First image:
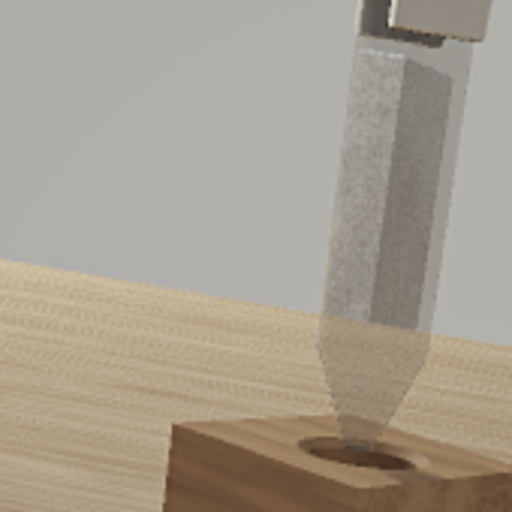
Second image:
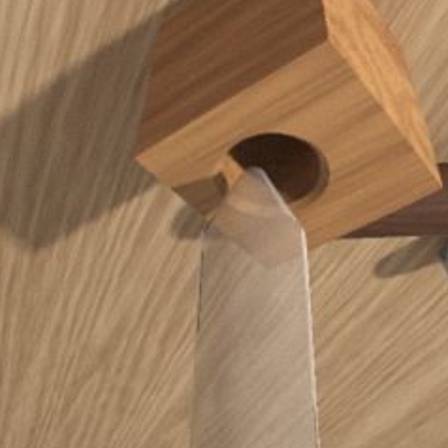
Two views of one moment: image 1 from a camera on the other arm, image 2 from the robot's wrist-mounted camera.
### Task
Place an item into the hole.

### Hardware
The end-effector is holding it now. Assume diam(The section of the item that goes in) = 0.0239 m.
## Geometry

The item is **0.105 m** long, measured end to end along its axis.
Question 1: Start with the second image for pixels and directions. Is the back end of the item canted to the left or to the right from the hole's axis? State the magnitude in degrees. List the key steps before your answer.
Leading end at [252, 175]
50 mm back along its center line: [253, 351]
If it were straight, that would be at [253, 351]
The difference has a component of 0.0 px to the left
At about 5.0 px/mm, that's 0.0 / 5.0 = 0.0 mm
Its back end leans asin(0.0 / 50) = 0° that way
So: 0°
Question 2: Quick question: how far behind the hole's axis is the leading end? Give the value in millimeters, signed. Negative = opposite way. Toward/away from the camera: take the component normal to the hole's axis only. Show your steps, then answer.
The second image: leading end at [252, 175], hole at [271, 176]
The first image: leading end at [358, 448], hole at [363, 452]
Let g be the gap along the axis, d the offset away from the second image's camera, and s the offset to the right in the second image
s ≈ -4.7 mm
In the second image it looks -0.4 mm out along the axis: 0.7 g + 0.71 d + 0.01 s = -0.4
In the first image it looks -1.2 mm across the axis (right is positive): 0.98 d - 0.22 s = -1.2
Solving: g = 1.8 mm, d = -2.3 mm
So: -2.3
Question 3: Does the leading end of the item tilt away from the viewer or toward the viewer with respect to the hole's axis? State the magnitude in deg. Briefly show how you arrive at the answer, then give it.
If it were straight, the item would be seen about 44° from end-on
It's seen about 44° from end-on
Its back end leans 44 - 44 = 0°
So: 0°
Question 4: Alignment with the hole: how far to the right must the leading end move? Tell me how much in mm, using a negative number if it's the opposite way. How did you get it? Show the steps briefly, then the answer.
Leading end at [252, 175], hole at [271, 176]
Gap along the axis ≈ 1.9 mm
Pushed straight in, it lands at [252, 170]
Its miss has a component of 18.8 px to the left
Scale that way ≈ 3.99 px/mm
Offset = 18.8 / 3.99 = 4.7 mm
So: 4.7
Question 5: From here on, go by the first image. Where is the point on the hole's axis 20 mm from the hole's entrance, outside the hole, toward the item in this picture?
[375, 363]
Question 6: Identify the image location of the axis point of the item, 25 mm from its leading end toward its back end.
[374, 333]
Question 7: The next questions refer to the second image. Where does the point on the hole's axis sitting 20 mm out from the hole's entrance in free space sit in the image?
[273, 237]
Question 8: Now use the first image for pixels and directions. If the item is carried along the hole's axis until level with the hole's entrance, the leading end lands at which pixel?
[356, 456]
